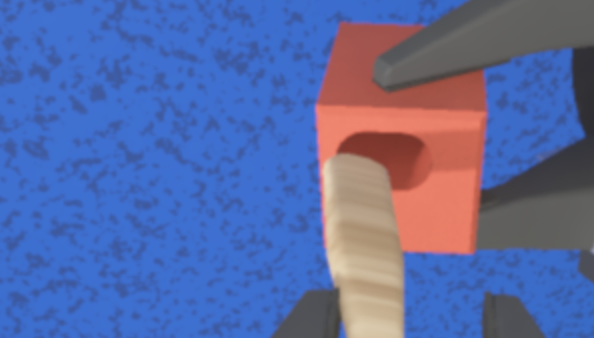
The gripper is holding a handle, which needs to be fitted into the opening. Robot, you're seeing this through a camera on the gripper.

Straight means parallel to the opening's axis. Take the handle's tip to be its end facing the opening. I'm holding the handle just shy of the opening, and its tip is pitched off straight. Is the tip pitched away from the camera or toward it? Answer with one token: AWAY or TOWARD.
AWAY
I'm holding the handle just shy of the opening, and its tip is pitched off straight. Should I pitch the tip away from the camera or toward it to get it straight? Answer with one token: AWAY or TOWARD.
TOWARD
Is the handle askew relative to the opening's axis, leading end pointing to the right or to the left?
Left
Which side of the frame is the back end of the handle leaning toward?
Right
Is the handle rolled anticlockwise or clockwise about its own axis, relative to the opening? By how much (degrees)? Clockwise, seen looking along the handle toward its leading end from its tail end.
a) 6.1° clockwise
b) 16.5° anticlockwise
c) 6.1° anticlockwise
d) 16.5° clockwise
d
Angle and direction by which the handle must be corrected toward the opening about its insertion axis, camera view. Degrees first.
16.5° counterclockwise
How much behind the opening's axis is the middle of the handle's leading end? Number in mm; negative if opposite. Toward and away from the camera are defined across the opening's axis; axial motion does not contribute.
0
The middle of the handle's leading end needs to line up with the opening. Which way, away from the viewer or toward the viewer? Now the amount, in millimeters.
0 mm
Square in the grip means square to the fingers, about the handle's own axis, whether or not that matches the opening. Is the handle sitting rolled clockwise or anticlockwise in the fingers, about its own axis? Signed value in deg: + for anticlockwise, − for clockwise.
-16.3
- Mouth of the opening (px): [383, 161]
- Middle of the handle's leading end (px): [355, 164]
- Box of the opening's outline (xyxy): [335, 131, 432, 191]
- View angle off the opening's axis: 28.8°
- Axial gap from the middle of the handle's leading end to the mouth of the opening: 3 mm
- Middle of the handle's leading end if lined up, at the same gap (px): [382, 170]
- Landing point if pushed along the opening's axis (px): [356, 156]
